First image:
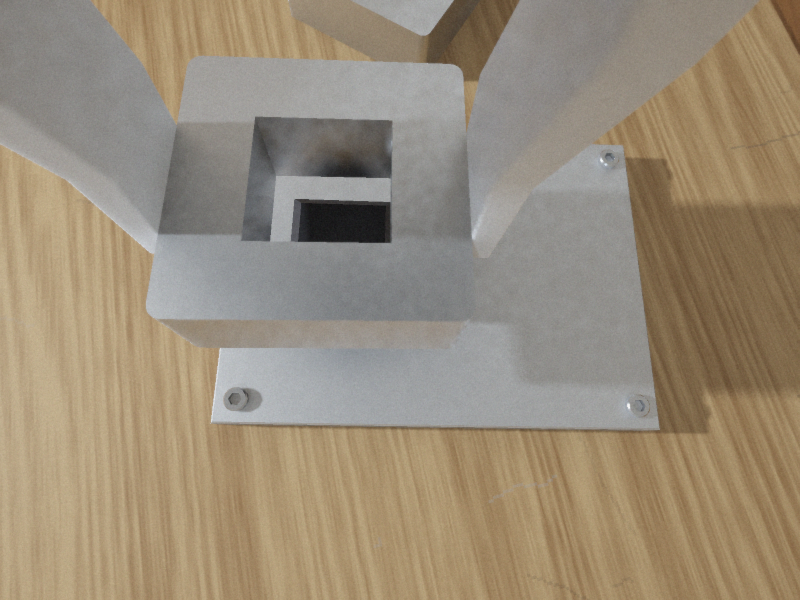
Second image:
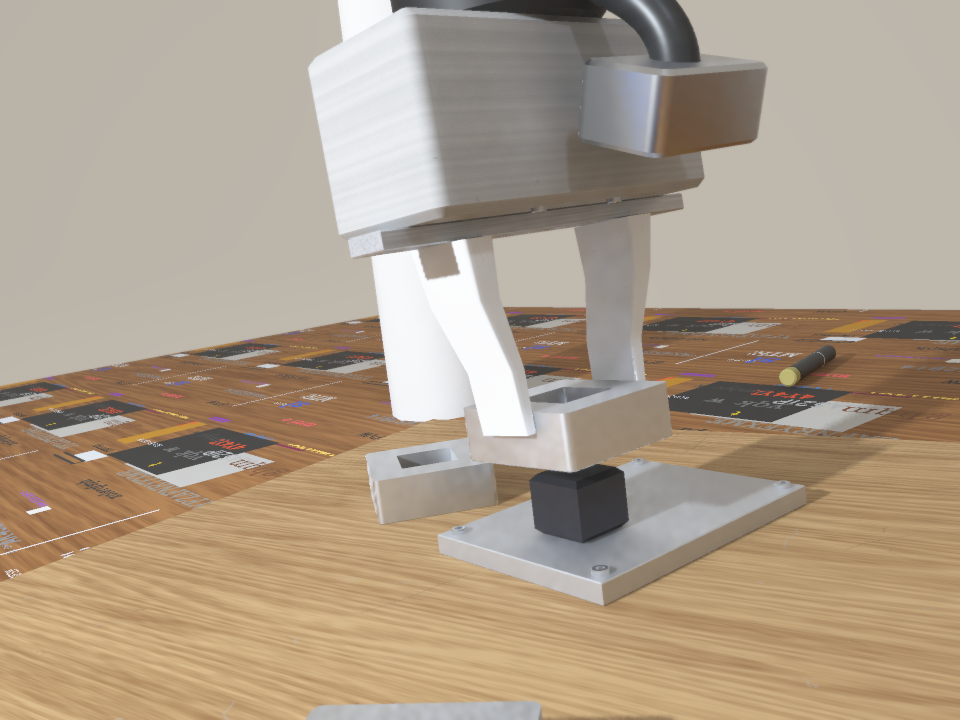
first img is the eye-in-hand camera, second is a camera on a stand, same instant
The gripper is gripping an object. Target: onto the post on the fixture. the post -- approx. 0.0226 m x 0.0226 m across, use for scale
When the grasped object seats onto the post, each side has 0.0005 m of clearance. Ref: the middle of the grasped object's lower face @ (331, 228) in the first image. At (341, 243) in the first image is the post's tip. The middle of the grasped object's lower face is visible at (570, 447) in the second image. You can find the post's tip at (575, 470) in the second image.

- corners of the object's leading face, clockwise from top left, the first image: (220, 122), (449, 128), (458, 349), (188, 348)
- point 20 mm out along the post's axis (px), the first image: (332, 198)
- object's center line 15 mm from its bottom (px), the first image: (322, 187)
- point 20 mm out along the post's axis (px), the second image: (569, 412)
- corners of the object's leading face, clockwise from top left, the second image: (468, 460), (569, 427), (675, 434), (572, 473)
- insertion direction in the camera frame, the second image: [0.12, 0.98, 0.15]
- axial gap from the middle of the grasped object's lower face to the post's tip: 8.2 mm
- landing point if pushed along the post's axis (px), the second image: (573, 471)
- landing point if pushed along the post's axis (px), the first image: (335, 244)
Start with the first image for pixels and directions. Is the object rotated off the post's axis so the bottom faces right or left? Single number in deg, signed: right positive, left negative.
-1
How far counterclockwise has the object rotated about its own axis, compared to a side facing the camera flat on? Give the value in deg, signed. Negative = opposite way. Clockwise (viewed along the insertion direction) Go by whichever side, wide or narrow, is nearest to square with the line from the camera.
-13
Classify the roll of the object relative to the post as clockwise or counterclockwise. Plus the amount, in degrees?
counterclockwise, 1 deg
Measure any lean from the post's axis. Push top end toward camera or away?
toward
